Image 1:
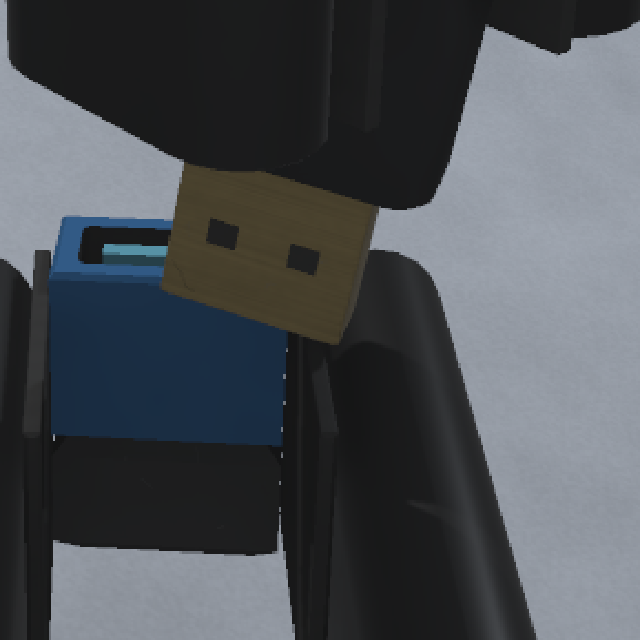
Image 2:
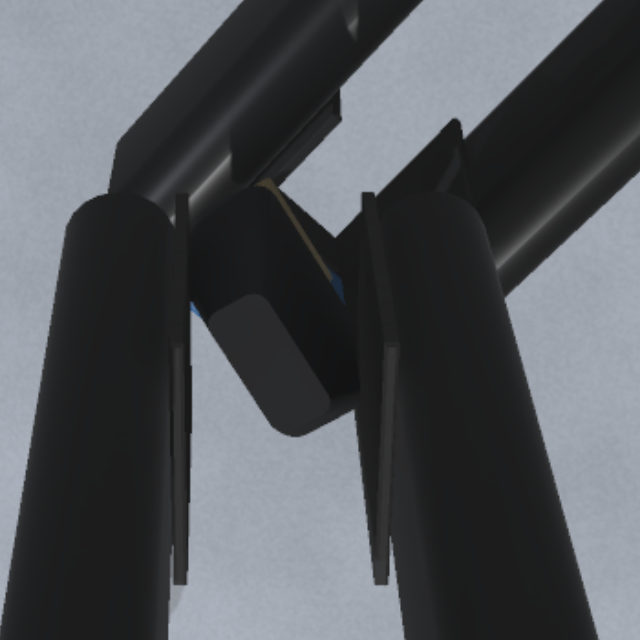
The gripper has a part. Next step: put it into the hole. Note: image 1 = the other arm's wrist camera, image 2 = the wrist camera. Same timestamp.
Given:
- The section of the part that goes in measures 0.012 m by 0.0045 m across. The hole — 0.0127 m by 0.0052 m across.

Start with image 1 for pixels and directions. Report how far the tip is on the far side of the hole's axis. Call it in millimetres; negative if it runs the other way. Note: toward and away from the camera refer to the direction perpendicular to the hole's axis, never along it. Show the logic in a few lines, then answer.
Image 1: tip at [256, 302], hole at [172, 247]
Image 2: tip at [281, 237], hole at [263, 321]
Let g be the gap along the axis, d the offset away from image 1's camera, and s the offset to the right in image 1
s ≈ 5.7 mm
In image 1 it looks -3.5 mm out along the axis: 0.87 g + 0.5 d - 0.01 s = -3.5
In image 2 it looks 2.1 mm across the axis (right is positive): -0.7 d - 0.71 s = 2.1
Solving: g = 1.1 mm, d = -8.8 mm
=> -8.8
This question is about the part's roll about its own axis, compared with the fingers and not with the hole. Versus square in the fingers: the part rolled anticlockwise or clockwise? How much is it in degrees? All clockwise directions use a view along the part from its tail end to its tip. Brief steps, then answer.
Across its tip, its midline runs from [169, 274] to [345, 330]
Square in the fingers, that would run from [196, 254] to [319, 352]
So it's rolled about 31° anticlockwise
=> 31° anticlockwise
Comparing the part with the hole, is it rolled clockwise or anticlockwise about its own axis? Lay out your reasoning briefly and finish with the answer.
Across its tip, its midline runs from [169, 274] to [345, 330]
Matched to the hole, that would run from [164, 286] to [348, 318]
So it's rolled about 14° clockwise
=> Clockwise
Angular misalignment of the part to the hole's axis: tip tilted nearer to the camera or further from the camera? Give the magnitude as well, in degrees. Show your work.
If it were straight, the part would be seen about 59° from end-on
It's seen about 56° from end-on
Its tail end leans 59 - 56 = 3° nearer to the camera, so its tip points further from the camera
=> 3° further
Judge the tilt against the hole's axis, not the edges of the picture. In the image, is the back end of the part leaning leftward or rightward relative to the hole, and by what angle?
Rightward, 9°
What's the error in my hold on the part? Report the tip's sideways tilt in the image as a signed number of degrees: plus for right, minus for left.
-9°
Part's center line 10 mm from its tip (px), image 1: [285, 172]
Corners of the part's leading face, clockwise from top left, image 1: [179, 257], [353, 312], [336, 349], [158, 292]
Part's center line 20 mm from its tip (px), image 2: [274, 314]
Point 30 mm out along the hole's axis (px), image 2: [270, 502]
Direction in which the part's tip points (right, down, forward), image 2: [0.08, -0.30, 0.95]
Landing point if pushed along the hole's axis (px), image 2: [281, 231]
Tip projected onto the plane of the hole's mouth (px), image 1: [255, 317]
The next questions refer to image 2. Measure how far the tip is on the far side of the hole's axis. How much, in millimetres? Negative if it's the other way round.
-10.2
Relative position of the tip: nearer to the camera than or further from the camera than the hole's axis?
Nearer
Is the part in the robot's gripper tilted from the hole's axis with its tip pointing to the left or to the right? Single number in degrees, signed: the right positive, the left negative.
3
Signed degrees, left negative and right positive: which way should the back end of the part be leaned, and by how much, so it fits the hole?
+3°
